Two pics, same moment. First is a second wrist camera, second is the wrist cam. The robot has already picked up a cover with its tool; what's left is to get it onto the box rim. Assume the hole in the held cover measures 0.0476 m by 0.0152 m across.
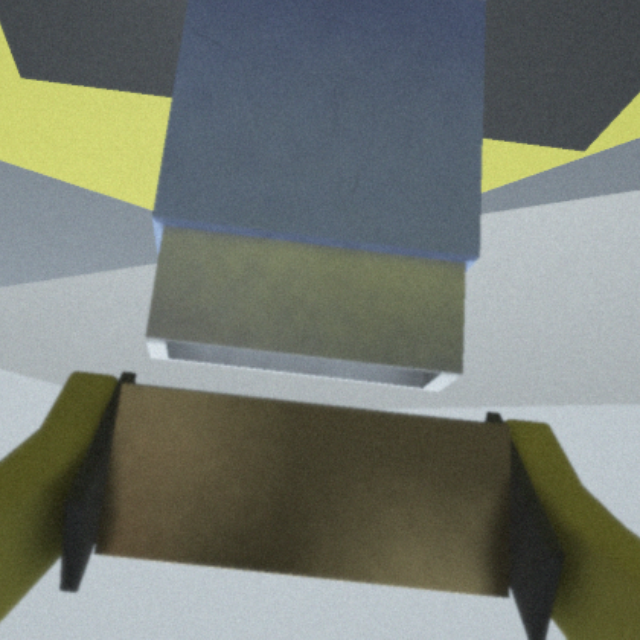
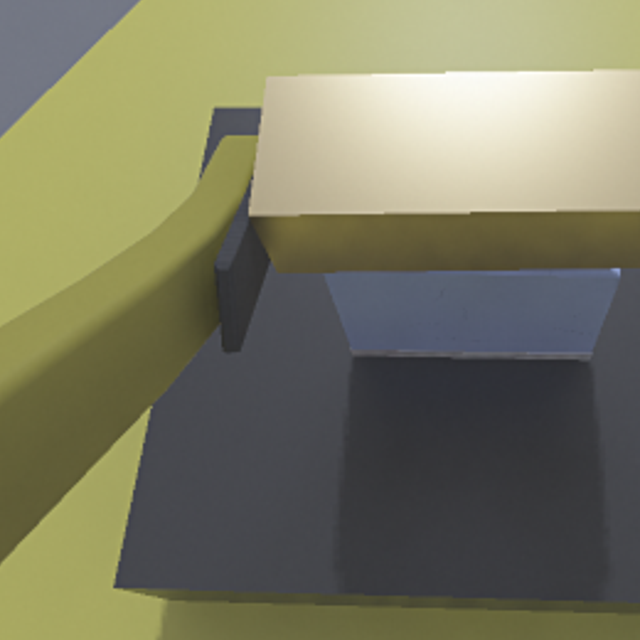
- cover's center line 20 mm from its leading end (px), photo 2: (459, 144)
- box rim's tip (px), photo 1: (300, 365)
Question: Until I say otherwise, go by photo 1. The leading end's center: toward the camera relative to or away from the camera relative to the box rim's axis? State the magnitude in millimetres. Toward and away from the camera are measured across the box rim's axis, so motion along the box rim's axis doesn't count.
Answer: toward, 7.7 mm
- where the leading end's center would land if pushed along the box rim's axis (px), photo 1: (316, 356)
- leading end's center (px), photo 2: (460, 204)
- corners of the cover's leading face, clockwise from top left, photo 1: (122, 381), (510, 424), (473, 443), (137, 406)
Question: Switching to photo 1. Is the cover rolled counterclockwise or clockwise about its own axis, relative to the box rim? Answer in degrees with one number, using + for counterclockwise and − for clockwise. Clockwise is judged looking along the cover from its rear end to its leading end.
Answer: 2
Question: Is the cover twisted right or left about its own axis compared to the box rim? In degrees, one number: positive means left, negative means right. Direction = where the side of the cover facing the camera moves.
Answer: 2
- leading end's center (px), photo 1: (311, 414)
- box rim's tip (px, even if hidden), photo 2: (471, 179)
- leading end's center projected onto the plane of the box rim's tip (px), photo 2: (461, 227)
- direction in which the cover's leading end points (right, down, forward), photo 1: [0.10, -0.92, 0.38]
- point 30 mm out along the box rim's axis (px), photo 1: (280, 574)
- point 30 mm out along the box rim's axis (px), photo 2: (472, 83)
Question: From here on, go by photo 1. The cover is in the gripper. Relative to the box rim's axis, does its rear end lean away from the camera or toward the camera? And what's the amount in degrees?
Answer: toward, 1°
